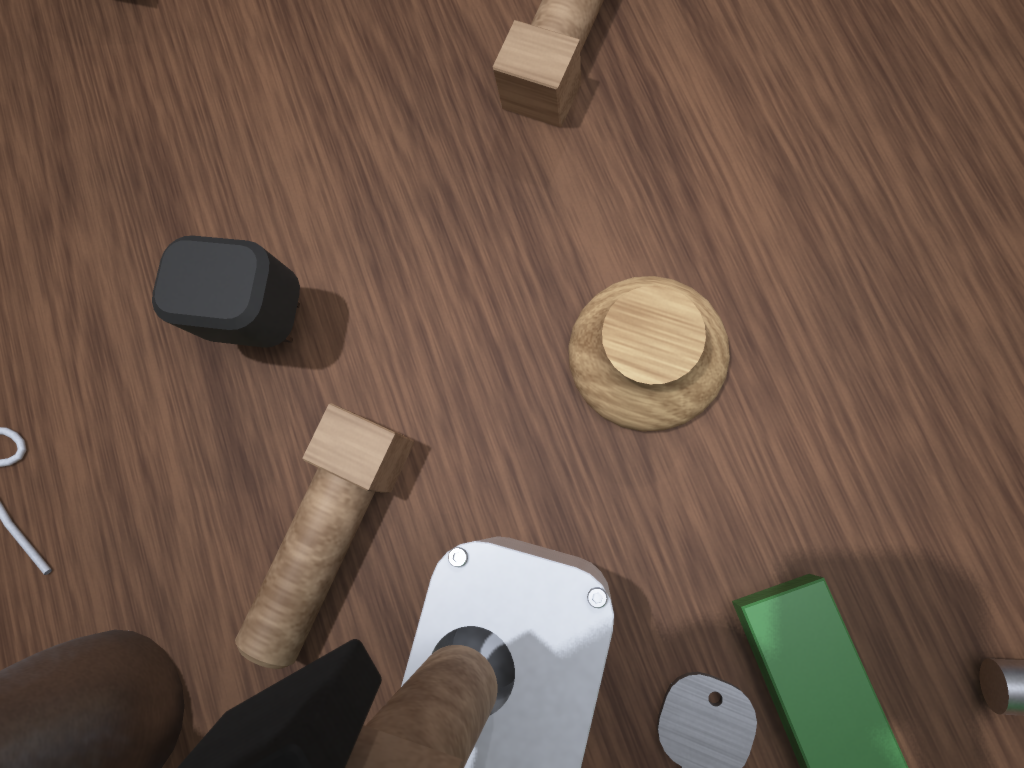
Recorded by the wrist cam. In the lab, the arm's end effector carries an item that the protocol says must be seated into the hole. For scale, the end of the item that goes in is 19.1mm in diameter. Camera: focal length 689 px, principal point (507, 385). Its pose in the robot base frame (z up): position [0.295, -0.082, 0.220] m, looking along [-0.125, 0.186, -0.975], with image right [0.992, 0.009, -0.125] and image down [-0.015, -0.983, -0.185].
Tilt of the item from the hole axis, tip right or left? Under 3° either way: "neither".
neither
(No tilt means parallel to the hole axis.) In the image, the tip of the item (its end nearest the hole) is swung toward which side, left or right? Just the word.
right
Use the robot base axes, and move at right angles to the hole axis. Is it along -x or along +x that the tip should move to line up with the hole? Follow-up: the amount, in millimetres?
+x, 1.8 mm
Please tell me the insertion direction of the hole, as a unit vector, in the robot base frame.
[0.00, 0.00, -1.00]
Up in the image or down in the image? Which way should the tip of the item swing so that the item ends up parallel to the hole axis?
down
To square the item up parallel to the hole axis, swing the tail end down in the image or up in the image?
up
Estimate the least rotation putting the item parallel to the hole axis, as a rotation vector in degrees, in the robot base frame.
[-5, 2, 0]
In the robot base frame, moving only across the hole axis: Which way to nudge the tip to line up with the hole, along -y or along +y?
+y
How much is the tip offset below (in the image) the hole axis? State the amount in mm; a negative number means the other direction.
1.4
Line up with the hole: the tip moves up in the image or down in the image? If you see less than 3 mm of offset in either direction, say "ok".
ok
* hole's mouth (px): (471, 672)
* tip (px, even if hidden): (459, 683)
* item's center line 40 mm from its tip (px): (410, 755)
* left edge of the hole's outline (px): (428, 671)
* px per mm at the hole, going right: 4.0
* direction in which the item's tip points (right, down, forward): [0.15, 0.10, 0.98]
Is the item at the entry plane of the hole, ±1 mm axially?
no
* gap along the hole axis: 5.9 mm
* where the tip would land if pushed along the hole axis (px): (464, 678)
